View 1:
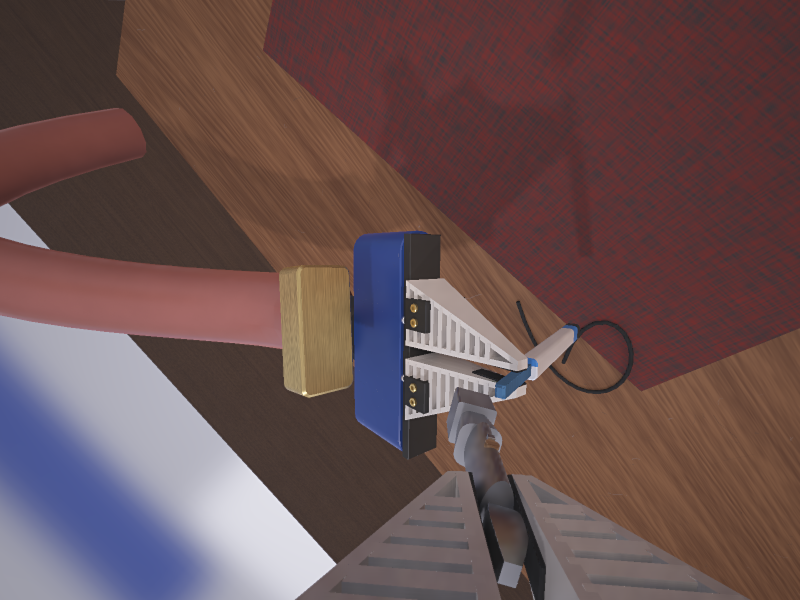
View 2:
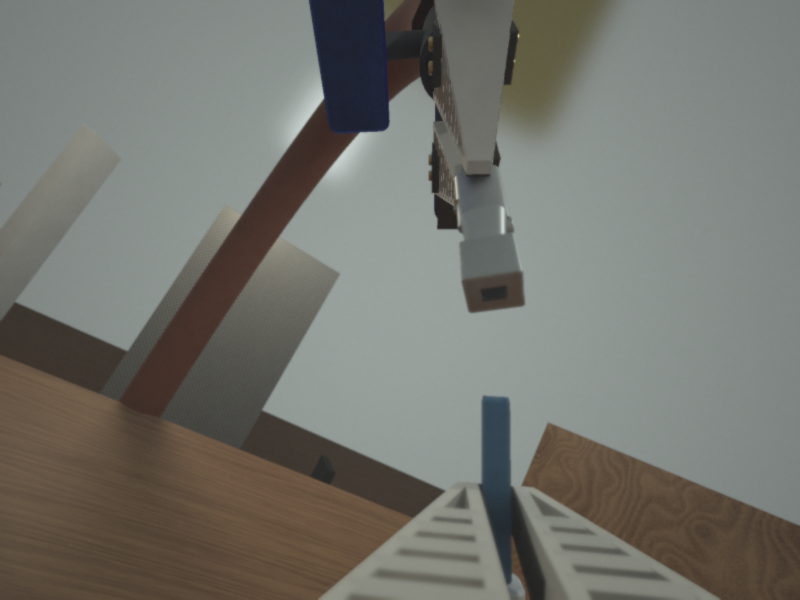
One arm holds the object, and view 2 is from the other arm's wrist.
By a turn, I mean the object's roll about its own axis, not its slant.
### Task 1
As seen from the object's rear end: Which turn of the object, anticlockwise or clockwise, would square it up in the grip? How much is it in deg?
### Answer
13 degrees anticlockwise

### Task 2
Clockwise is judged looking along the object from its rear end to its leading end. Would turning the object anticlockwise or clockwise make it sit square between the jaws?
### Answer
anticlockwise

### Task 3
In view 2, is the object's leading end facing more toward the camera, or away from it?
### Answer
toward

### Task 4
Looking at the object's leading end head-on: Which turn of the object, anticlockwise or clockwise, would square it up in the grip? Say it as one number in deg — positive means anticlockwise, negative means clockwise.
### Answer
-13
